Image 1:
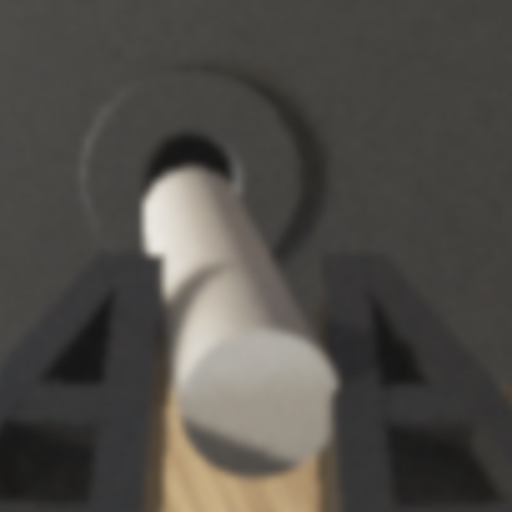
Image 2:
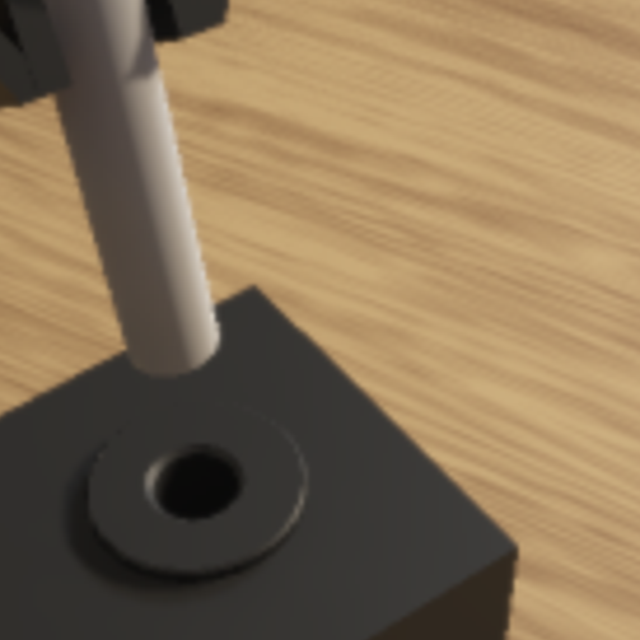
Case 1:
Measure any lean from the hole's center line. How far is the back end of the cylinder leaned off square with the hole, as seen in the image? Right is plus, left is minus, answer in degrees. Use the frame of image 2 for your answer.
-4.5°
